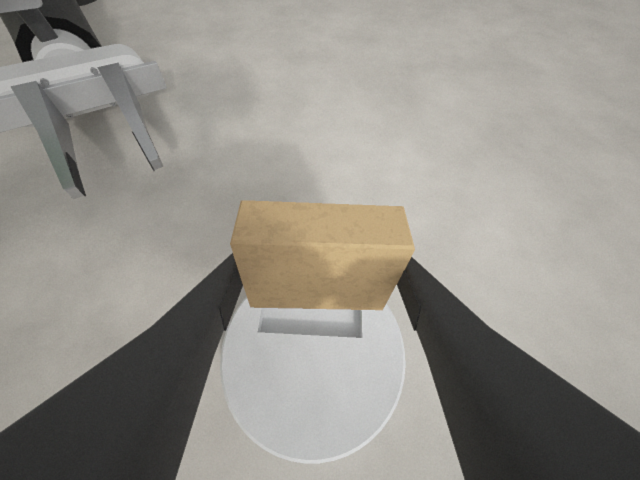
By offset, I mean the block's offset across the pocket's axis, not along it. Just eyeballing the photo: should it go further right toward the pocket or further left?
It should go further left.
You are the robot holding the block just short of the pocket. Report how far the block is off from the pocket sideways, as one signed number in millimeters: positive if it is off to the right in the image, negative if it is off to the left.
+4.3 mm
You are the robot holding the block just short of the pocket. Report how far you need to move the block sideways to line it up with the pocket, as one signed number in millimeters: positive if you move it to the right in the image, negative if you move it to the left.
-4.3 mm
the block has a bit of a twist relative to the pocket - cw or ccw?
ccw
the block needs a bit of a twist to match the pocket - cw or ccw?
cw
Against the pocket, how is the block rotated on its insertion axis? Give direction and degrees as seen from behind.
Anticlockwise 3°
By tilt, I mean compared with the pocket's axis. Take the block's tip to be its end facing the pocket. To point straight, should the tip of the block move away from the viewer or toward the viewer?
away
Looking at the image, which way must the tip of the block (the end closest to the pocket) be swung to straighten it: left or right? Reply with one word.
right
